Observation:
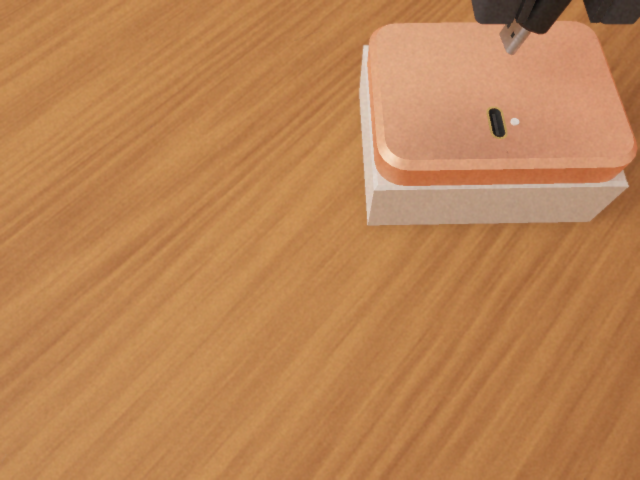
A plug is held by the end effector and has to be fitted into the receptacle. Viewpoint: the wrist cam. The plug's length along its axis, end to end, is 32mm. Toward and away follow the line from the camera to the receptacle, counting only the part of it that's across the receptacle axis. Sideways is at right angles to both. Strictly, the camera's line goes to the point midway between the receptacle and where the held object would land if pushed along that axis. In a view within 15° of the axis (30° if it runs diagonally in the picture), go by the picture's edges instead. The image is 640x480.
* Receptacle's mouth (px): [496, 122]
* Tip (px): [506, 44]
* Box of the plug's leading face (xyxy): [498, 33, 513, 56]
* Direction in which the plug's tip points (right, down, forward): [-0.32, 0.54, 0.78]
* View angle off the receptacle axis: 42°
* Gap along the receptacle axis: 14 mm
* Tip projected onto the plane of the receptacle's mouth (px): [487, 86]
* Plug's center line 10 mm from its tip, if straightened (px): [522, 6]

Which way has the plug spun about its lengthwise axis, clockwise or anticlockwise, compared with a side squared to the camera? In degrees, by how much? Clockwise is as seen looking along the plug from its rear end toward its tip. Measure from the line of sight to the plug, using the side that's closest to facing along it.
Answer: Anticlockwise, 33°

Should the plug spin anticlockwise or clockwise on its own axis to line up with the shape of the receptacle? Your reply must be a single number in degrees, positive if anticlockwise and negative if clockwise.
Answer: 1

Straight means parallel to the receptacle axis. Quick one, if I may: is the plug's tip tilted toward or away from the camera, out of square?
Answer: Toward

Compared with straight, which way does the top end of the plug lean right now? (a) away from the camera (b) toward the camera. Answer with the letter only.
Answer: a

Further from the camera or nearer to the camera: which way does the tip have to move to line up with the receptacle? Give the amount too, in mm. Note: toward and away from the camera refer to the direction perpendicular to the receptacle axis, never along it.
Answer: Nearer, 10 mm

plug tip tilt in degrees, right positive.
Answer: -12

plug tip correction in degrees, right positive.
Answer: 12
